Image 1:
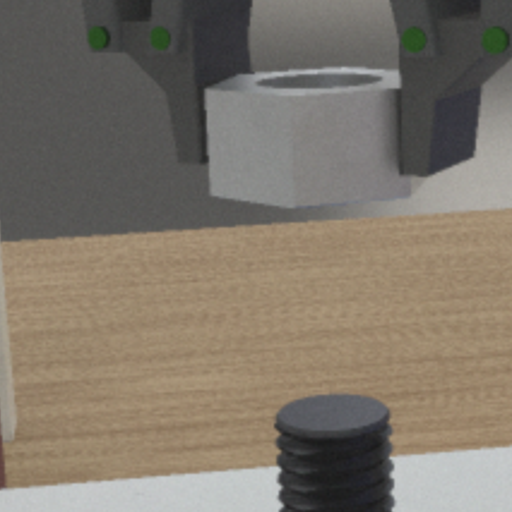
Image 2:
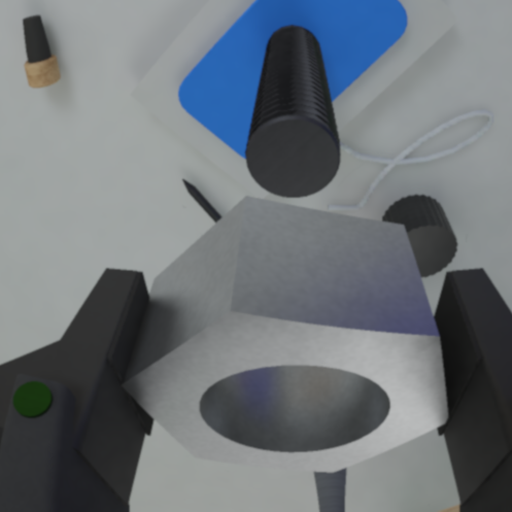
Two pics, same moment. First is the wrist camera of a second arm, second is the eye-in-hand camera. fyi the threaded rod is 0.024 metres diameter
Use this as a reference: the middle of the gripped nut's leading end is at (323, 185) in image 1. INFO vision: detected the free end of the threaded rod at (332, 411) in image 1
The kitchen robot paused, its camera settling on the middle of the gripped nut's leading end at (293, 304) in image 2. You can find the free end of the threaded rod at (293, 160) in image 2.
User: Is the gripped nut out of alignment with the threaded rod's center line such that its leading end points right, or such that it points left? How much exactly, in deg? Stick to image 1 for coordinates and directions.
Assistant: 0°
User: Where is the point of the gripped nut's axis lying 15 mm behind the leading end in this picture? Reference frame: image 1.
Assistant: (320, 108)
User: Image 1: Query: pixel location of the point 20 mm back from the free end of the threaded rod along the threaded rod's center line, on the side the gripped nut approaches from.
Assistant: (328, 315)
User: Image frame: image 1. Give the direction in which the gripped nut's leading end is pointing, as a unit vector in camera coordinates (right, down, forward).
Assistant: [0.04, 0.98, 0.21]
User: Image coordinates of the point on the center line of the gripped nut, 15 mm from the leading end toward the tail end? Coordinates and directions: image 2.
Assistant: (294, 382)
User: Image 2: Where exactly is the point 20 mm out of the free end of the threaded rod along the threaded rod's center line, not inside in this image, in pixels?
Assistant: (293, 209)
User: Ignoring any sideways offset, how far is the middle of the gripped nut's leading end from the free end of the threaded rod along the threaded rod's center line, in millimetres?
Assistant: 46.2 mm
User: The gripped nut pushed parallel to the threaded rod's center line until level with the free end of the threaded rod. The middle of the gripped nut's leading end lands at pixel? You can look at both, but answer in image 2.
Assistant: (293, 160)
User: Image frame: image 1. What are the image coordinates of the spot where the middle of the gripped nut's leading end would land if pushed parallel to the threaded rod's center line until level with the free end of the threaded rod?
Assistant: (332, 411)
